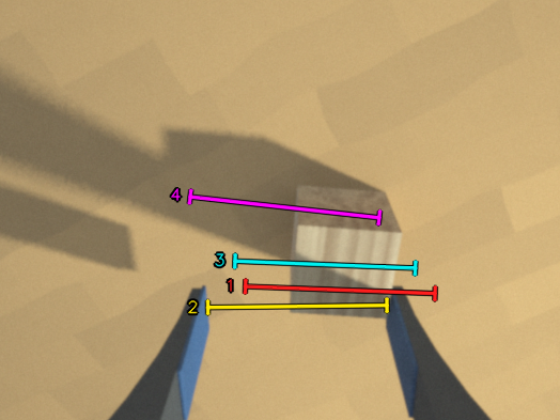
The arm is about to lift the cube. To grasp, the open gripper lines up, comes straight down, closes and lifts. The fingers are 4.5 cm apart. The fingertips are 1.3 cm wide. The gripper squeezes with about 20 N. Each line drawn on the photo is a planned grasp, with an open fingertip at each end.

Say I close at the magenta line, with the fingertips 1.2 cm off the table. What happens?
A finger hits the cube on the way in.
